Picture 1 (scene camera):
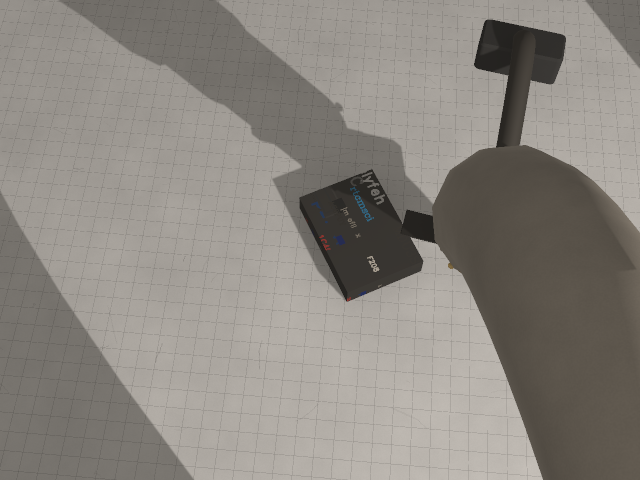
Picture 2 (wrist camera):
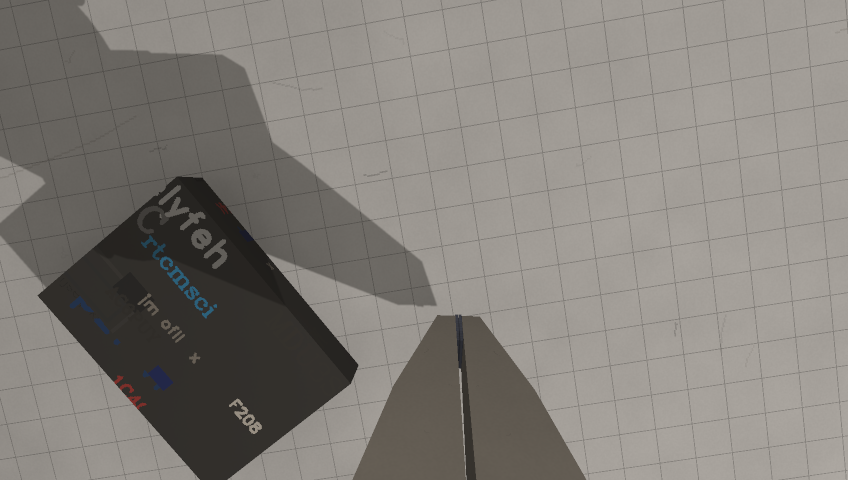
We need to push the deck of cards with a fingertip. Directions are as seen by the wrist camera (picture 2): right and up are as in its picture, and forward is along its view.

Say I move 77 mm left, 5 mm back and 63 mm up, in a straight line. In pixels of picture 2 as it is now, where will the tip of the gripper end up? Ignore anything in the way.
(238, 152)

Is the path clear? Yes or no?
Yes
